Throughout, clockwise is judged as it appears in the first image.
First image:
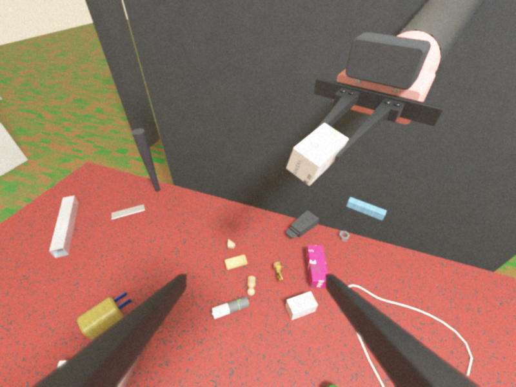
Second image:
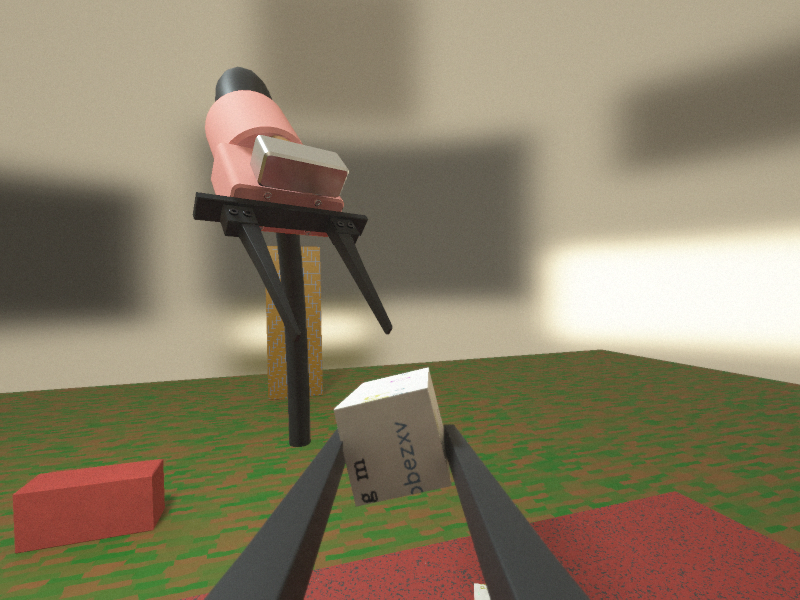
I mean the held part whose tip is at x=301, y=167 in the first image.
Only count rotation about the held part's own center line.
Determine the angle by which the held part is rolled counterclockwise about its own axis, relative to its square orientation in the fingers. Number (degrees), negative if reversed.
-14
